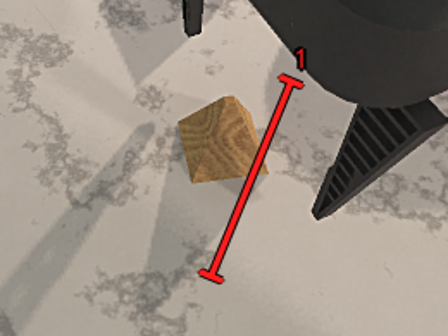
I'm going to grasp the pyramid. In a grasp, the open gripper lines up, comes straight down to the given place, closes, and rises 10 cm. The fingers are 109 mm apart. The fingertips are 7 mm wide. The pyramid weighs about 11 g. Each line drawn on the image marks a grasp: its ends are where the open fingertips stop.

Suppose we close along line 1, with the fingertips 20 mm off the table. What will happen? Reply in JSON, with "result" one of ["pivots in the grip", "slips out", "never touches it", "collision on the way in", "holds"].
{"result": "never touches it"}
